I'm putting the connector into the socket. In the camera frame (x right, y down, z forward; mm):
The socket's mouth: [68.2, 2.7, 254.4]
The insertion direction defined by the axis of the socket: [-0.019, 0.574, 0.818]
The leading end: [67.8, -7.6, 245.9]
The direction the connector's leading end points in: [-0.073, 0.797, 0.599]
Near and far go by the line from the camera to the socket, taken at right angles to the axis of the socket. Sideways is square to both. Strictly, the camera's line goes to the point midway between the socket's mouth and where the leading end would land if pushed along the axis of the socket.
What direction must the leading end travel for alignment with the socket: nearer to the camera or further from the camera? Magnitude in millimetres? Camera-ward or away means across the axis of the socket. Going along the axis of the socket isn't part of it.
nearer, 3 mm

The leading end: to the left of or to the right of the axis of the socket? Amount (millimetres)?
left, 2 mm

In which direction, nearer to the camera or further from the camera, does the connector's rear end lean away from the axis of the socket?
further
